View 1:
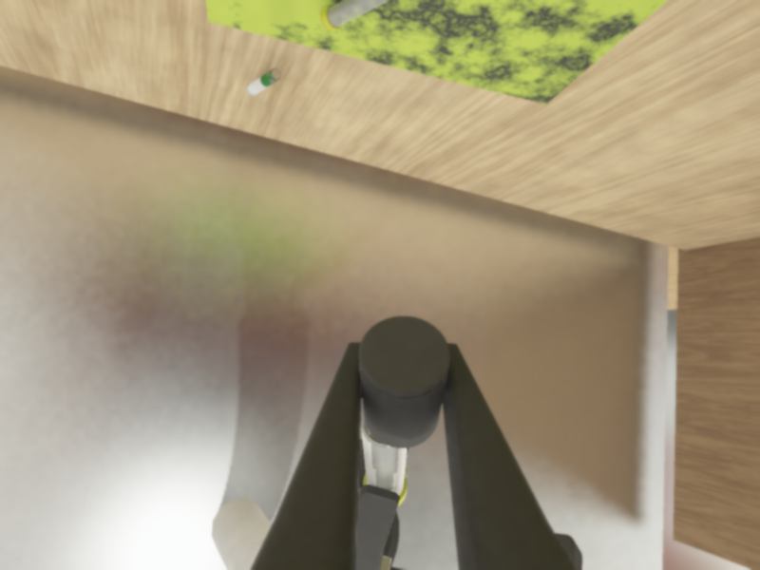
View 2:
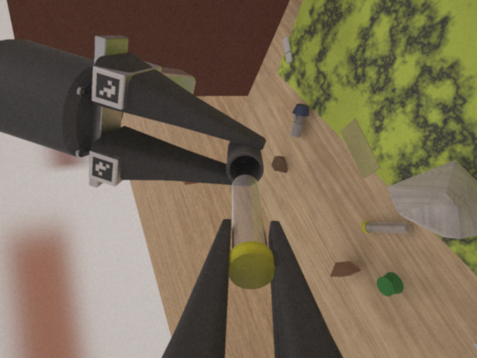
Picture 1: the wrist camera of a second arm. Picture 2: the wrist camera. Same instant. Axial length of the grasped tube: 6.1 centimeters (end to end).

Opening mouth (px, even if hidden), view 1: (401, 411)
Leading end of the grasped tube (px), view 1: (385, 423)
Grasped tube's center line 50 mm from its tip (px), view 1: (385, 478)
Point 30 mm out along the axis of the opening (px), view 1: (399, 453)
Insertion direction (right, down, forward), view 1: [-0.01, -0.62, -0.78]
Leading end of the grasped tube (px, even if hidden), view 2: (245, 185)
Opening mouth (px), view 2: (245, 169)
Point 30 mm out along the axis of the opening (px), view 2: (246, 198)
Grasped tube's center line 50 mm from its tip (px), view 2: (250, 250)
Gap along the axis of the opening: 9.2 mm
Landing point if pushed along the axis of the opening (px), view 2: (244, 177)
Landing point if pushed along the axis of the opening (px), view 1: (384, 408)
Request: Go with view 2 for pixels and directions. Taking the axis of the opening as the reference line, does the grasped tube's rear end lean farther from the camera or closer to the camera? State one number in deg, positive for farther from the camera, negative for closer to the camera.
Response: 0
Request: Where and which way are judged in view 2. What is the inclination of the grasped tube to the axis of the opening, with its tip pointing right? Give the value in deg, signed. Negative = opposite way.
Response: -1
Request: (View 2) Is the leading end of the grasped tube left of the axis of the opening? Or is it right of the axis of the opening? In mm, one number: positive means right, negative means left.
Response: -0.4
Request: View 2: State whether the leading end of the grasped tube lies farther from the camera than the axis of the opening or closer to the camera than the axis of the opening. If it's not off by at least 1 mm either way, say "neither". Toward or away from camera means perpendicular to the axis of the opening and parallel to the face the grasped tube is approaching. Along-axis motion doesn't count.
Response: Farther
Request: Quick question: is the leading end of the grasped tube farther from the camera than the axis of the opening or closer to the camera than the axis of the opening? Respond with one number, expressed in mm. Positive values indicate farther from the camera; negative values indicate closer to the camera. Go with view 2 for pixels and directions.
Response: 4.4
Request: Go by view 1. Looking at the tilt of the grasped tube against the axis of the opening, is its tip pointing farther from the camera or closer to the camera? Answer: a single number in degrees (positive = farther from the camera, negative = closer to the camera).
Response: -1
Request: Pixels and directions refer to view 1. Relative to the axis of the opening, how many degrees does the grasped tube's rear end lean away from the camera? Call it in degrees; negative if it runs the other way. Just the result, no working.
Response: 1
